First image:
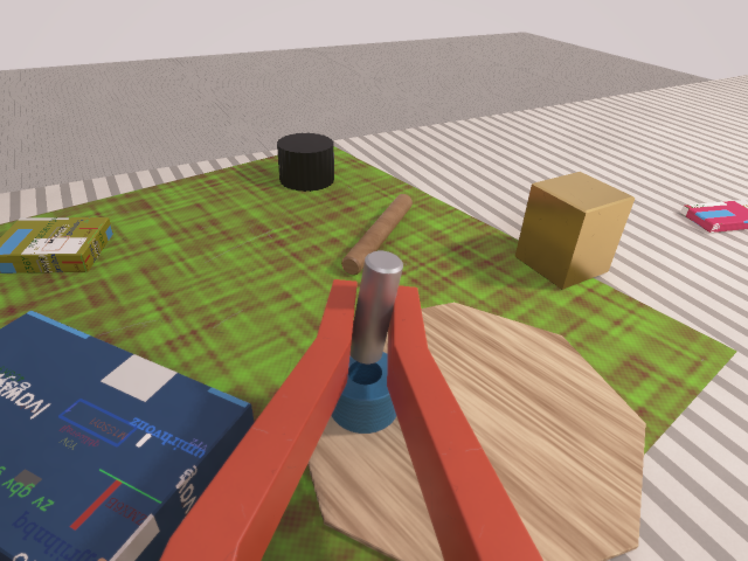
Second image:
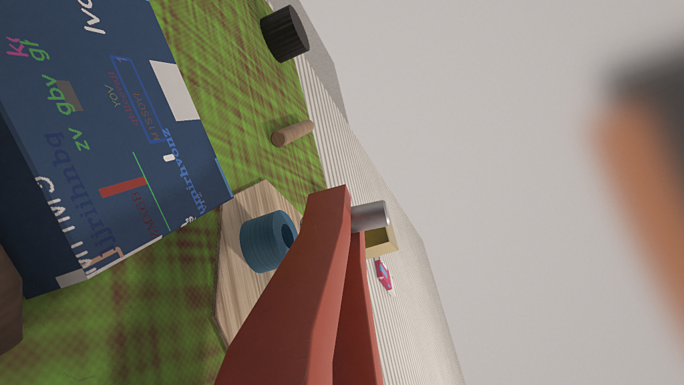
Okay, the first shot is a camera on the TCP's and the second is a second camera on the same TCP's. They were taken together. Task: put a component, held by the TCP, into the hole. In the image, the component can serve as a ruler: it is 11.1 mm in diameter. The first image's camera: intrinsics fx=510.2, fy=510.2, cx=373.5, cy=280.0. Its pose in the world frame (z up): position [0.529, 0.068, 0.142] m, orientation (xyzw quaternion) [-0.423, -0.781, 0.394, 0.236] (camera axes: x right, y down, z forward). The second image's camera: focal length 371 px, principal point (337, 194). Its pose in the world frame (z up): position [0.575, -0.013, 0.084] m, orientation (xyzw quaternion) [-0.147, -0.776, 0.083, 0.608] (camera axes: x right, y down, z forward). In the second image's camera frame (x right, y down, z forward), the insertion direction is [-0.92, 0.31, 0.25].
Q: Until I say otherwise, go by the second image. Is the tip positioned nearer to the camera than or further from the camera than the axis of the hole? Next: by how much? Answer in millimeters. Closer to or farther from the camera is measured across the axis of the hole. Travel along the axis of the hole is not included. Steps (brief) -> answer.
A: The second image: tip at (303, 229), hole at (287, 236)
The first image: tip at (365, 353), hole at (365, 372)
Let g be the gap along the axis, d the offset away from the second image's camera, and s the offset downward in the second image
s ≈ -0.6 mm
In the second image it looks 7.3 mm out along the axis: 0.92 g + 0.4 d = 7.3
In the first image it looks -0.3 mm across the axis (right is positive): 0.62 d + 0.79 s = -0.3
Solving: g = 7.8 mm, d = 0.3 mm
Answer: 0.3 mm further
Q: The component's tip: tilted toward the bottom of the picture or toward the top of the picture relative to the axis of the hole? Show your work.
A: Tip at (303, 229)
30 mm back along its center line: (371, 215)
If it were straight, that would be at (369, 209)
The difference has a component of 7.2 px toward the bottom of the picture
At about 2.41 px/mm, that's 7.2 / 2.41 = 3.0 mm
Its back end leans asin(3.0 / 30) = 6° that way, so its tip points toward the top of the picture
Answer: up
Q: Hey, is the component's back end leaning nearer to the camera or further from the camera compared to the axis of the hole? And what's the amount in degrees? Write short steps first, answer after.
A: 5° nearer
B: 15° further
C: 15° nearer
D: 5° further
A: If it were straight, the component would be seen about 69° from end-on
It's seen about 74° from end-on
Its back end leans 74 - 69 = 5° further from the camera, so its tip points nearer to the camera
Answer: D
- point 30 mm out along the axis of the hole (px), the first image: (367, 300)
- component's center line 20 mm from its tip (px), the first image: (375, 305)
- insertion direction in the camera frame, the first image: [-0.04, 0.81, 0.58]
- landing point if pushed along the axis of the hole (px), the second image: (287, 234)
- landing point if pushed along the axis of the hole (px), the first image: (364, 370)
